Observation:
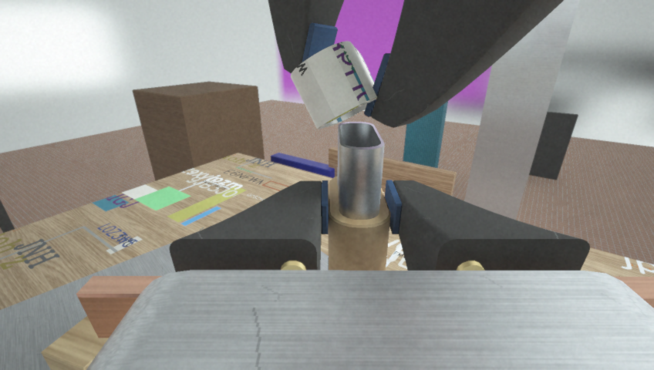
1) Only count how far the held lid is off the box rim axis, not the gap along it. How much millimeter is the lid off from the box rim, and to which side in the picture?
2.1 mm to the left
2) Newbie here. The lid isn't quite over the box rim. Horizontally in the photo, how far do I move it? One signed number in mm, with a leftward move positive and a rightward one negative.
-2.1 mm
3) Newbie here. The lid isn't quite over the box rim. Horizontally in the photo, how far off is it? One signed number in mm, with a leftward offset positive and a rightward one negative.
+2.1 mm
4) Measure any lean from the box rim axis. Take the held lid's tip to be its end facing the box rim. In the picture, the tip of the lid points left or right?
right
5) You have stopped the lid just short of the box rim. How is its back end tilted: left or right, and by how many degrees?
Left, 28.3°
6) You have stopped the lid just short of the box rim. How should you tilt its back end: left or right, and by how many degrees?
Right, 28.3°
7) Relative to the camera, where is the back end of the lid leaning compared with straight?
Away from the camera
